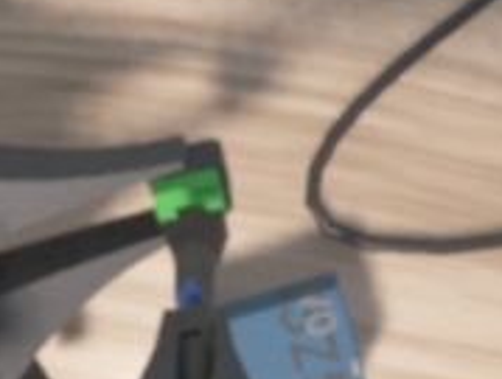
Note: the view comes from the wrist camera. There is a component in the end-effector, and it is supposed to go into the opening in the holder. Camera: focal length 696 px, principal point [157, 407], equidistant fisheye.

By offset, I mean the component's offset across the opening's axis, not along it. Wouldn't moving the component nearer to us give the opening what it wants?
No
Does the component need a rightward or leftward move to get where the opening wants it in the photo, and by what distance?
Leftward, 1.2 mm
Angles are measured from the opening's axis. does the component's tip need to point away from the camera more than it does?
no
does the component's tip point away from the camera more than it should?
yes
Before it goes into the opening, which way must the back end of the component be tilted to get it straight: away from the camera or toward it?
The back end must be tilted 1.6° away from the camera.
